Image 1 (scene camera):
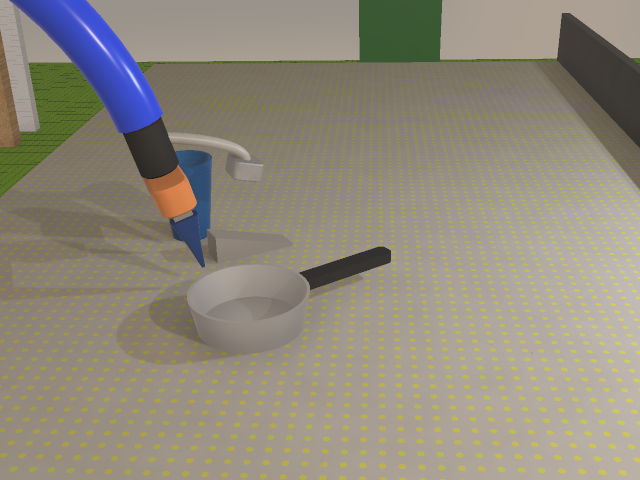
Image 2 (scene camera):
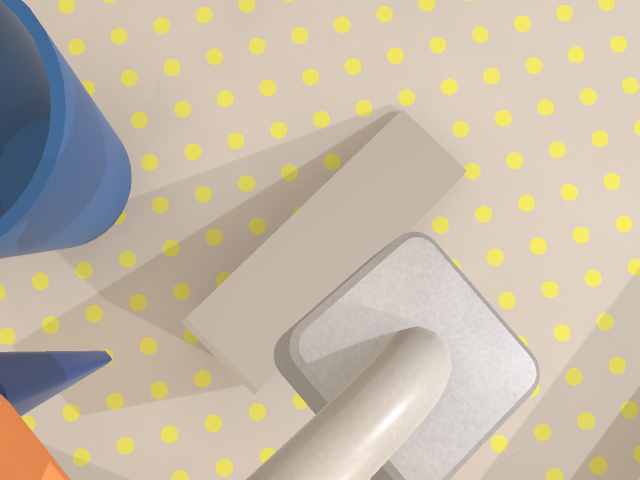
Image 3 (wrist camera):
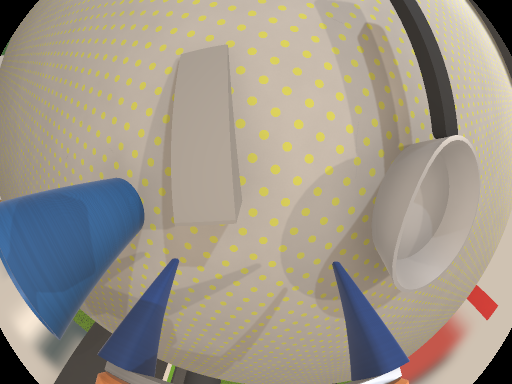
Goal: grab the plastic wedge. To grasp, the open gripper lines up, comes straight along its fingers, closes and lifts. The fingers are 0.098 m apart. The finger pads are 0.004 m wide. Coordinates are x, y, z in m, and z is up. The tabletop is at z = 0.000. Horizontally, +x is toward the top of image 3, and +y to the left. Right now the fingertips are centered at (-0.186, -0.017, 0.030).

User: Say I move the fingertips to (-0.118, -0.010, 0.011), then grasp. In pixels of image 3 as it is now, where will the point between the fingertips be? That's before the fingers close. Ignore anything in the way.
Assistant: (244, 146)

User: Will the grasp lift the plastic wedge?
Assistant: Yes
